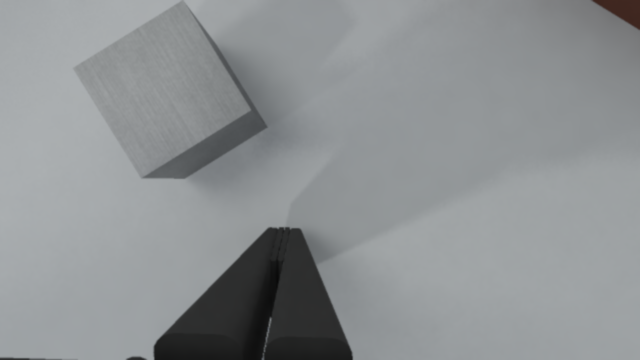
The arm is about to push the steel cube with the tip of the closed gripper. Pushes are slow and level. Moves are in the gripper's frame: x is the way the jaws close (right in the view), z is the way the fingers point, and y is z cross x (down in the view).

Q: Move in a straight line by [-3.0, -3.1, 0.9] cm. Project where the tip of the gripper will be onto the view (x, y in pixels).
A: [189, 147]

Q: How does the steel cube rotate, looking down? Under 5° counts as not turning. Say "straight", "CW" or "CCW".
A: CW

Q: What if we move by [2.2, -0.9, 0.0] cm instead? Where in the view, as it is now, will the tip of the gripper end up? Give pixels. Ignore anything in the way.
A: [355, 228]
